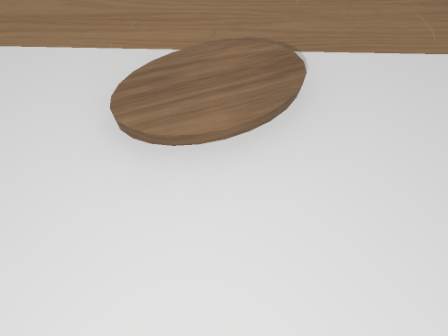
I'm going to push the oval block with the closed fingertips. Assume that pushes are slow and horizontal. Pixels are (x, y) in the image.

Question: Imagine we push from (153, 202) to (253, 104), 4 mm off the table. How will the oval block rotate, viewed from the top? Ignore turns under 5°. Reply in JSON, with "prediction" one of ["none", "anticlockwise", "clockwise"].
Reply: {"prediction": "anticlockwise"}
